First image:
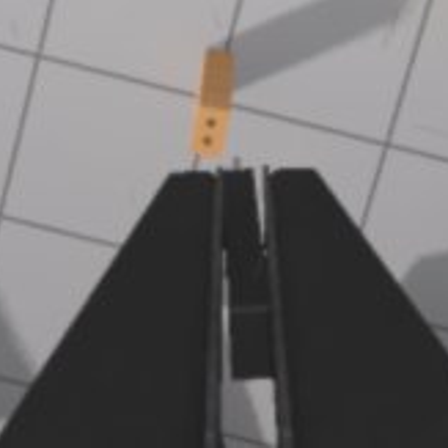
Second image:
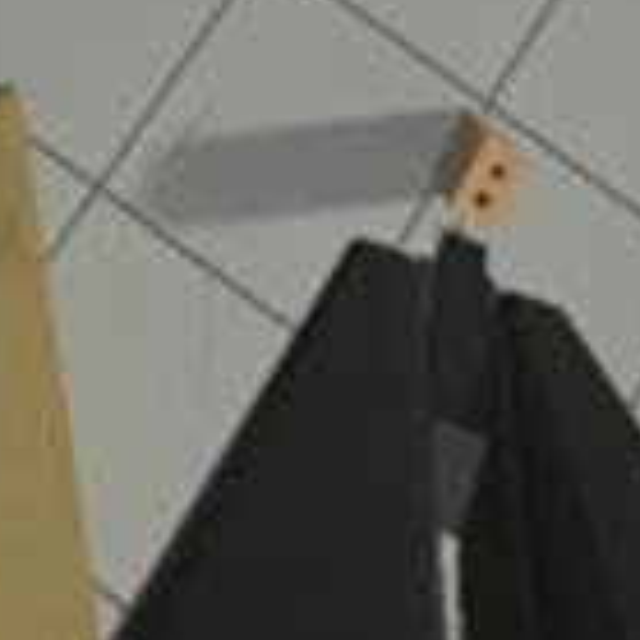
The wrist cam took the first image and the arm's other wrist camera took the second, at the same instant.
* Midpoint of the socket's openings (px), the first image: x=209, y=132
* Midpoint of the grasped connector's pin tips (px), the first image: x=236, y=171
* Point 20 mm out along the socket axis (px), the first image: x=199, y=237
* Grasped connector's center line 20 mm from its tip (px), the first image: x=244, y=266
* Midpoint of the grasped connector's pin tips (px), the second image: x=452, y=242
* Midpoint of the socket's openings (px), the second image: x=489, y=186
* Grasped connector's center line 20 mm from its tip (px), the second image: x=449, y=370
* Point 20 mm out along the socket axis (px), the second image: x=527, y=249
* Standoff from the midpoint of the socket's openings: 12.3 mm
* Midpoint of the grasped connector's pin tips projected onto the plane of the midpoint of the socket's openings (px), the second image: x=436, y=204
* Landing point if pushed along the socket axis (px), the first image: x=239, y=112

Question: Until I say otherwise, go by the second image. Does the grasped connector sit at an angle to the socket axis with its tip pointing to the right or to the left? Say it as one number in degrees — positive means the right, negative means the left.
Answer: 7

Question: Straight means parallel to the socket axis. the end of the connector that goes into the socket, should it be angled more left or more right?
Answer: left

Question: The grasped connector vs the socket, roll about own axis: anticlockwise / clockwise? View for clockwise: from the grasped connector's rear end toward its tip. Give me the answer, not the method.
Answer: Anticlockwise

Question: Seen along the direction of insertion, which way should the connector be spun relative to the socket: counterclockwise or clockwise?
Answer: It should be spun clockwise.

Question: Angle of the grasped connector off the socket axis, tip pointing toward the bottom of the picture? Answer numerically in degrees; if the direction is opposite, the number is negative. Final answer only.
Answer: -8

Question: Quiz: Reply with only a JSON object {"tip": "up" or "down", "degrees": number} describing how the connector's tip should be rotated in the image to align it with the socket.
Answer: {"tip": "down", "degrees": 8}

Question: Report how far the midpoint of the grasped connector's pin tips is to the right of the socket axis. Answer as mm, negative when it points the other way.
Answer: -4.6

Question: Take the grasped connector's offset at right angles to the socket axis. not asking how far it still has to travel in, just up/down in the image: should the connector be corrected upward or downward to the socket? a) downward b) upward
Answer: b

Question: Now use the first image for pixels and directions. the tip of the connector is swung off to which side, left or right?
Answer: left

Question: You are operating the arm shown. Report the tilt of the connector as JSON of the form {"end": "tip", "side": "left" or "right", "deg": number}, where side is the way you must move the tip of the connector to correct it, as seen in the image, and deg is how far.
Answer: {"end": "tip", "side": "right", "deg": 3}
